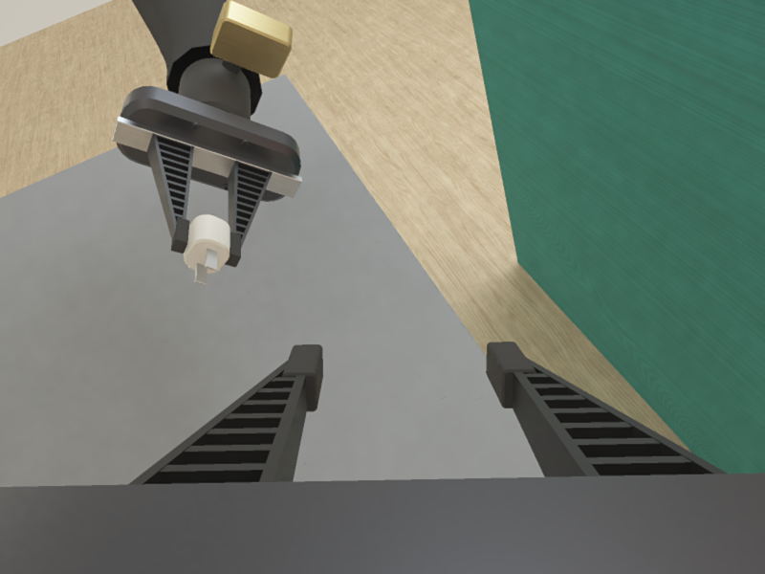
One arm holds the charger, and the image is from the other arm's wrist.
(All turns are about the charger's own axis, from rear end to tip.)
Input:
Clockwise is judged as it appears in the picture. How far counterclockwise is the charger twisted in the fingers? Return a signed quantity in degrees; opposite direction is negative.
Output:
-9
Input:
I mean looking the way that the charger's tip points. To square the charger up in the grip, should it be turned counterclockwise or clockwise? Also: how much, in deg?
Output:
clockwise, 9°
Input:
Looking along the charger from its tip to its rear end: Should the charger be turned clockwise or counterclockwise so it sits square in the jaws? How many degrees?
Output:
counterclockwise, 9°
